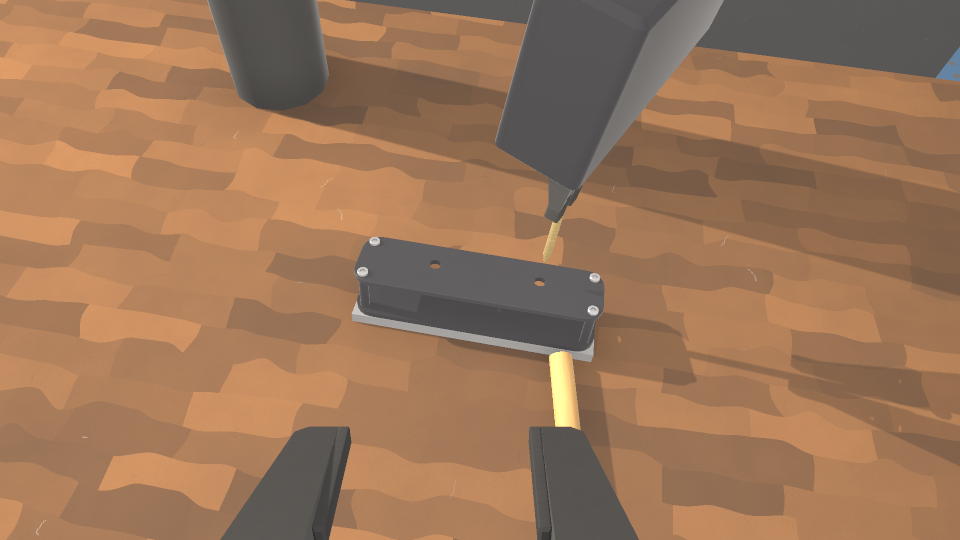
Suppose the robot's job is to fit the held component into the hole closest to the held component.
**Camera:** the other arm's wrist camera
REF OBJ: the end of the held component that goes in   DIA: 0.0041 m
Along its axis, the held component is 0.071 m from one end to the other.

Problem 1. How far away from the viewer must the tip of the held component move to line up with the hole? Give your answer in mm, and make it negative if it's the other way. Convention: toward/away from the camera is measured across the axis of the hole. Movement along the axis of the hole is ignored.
-0.7
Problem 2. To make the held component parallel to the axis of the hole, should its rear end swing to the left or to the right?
Left
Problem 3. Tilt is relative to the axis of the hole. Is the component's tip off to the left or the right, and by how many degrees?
The left, 4°
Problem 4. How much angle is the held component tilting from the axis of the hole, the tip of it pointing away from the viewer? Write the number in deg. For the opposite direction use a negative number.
-2
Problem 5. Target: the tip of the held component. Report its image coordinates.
[544, 262]
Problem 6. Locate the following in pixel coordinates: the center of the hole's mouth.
[539, 281]
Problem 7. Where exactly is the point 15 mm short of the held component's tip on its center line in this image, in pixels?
[551, 241]
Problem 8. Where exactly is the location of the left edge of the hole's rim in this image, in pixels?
[533, 280]
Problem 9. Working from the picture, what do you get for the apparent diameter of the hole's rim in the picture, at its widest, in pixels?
12
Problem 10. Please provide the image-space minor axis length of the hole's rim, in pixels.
9
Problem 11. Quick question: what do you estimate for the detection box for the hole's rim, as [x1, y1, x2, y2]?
[533, 277, 545, 286]
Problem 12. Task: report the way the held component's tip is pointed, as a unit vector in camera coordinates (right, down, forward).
[-0.15, 0.69, 0.70]
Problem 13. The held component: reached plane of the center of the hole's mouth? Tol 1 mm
No
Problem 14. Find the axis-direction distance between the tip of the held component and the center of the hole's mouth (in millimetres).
13.6
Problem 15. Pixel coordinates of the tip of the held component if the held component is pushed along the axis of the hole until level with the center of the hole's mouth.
[540, 280]
